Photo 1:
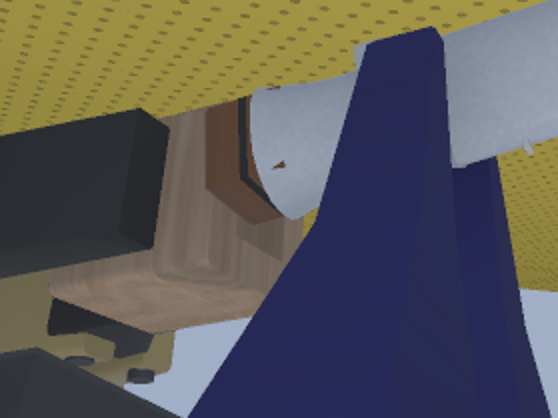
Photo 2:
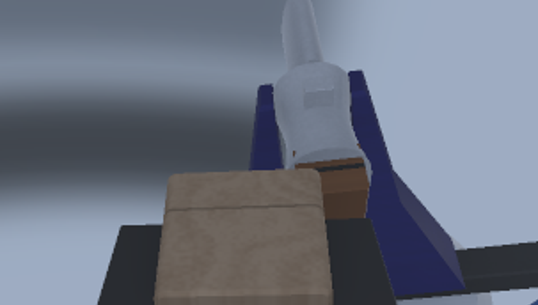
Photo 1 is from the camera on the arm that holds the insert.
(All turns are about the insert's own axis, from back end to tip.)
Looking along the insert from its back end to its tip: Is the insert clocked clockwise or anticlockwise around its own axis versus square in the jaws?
anticlockwise
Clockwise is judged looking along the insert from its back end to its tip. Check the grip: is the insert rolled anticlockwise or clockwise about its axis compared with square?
anticlockwise
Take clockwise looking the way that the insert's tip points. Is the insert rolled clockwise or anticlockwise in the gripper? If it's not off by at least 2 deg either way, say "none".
anticlockwise
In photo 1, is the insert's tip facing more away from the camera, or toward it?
away
